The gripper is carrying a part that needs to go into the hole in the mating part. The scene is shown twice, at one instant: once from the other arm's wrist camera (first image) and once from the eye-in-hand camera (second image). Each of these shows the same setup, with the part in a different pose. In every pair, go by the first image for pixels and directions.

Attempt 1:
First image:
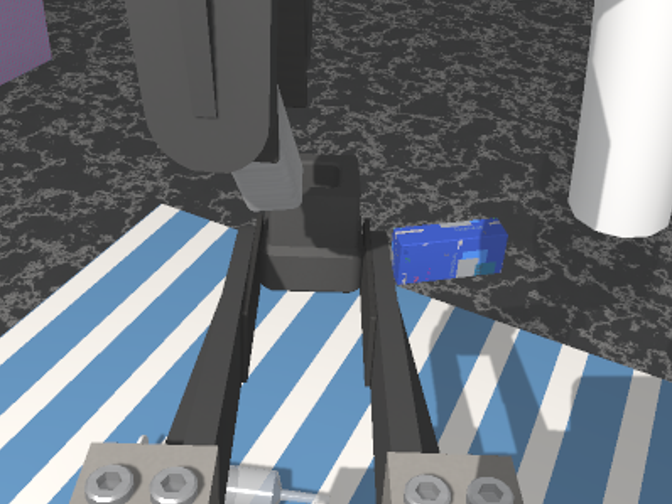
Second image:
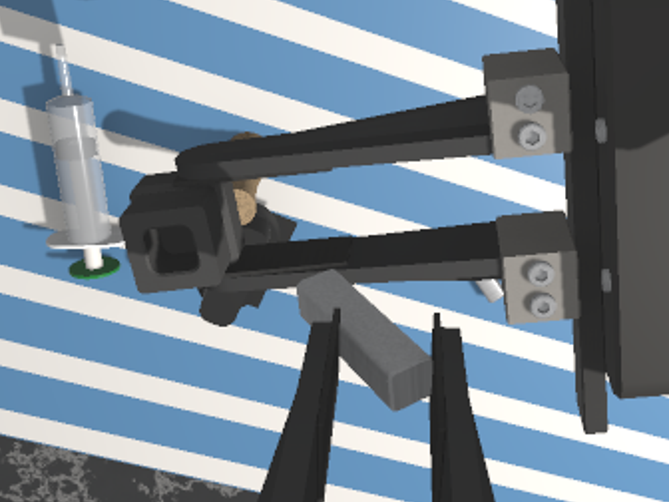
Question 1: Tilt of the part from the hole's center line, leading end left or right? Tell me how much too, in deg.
10° right
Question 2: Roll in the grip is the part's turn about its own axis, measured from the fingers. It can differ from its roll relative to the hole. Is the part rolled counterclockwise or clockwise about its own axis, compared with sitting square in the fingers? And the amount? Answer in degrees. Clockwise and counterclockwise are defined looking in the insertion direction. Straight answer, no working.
8° counterclockwise
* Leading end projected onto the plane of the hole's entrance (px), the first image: (273, 259)

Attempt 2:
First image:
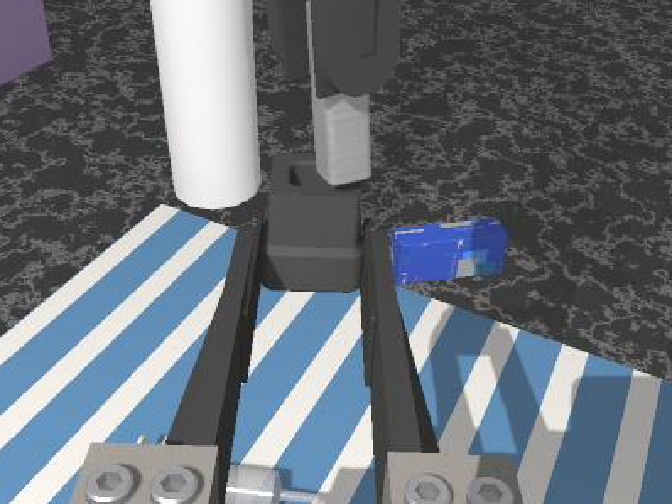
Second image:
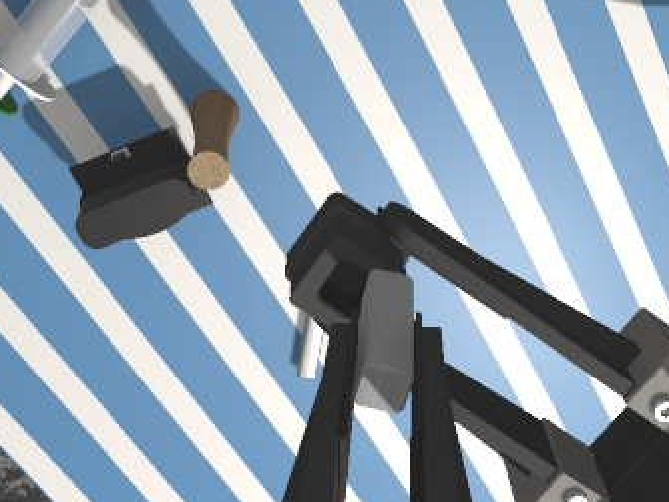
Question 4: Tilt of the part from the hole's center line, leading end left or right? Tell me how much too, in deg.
6° right
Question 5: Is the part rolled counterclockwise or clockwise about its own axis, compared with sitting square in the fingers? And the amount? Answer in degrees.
12° clockwise
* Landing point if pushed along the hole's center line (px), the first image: (342, 188)

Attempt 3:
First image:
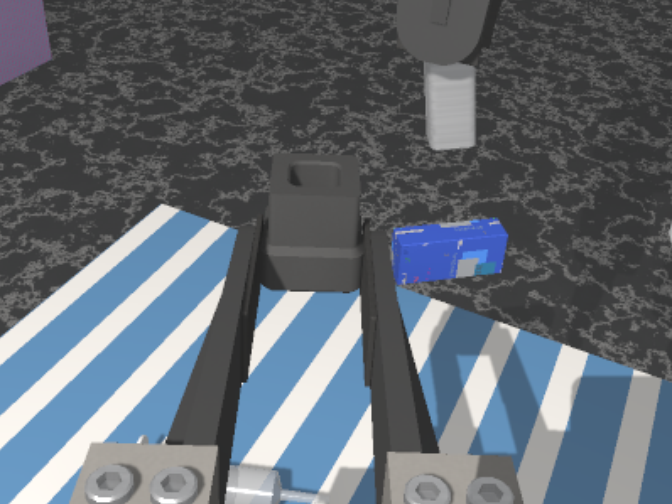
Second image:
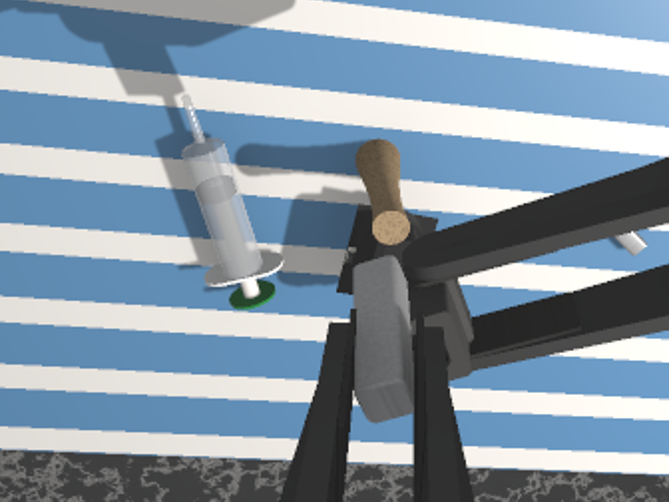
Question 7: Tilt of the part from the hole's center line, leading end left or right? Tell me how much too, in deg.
8° right
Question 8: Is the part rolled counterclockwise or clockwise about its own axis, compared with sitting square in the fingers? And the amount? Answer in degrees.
21° counterclockwise
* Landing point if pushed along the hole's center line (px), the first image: (445, 178)

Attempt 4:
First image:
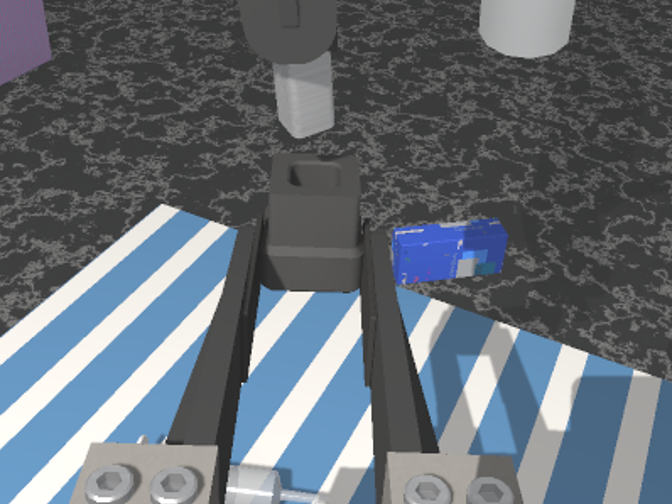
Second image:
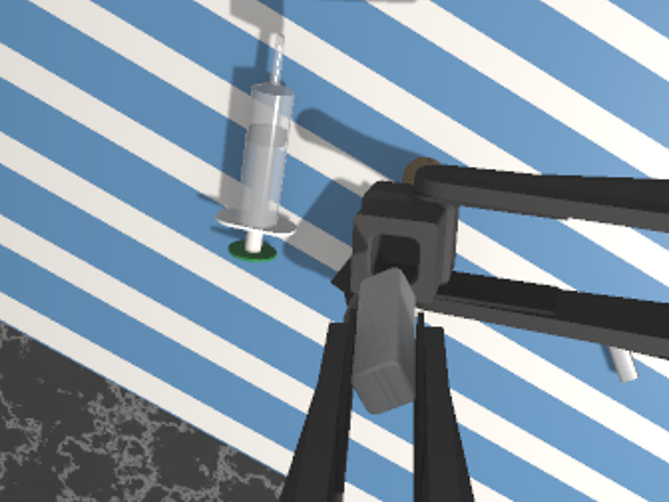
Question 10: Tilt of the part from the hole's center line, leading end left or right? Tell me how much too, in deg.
6° right
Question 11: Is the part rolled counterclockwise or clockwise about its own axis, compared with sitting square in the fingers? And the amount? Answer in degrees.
27° counterclockwise
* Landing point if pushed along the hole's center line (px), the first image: (304, 176)

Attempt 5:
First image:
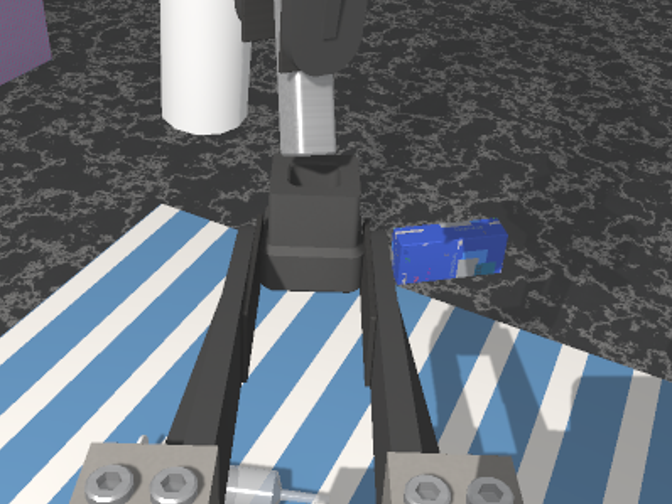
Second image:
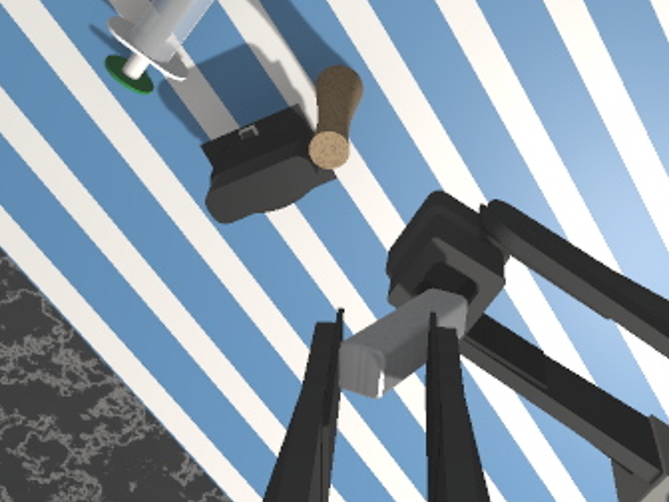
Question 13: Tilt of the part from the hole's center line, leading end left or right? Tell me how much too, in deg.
5° right
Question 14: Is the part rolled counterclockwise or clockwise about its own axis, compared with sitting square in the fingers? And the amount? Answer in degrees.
3° clockwise
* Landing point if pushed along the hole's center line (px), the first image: (307, 176)
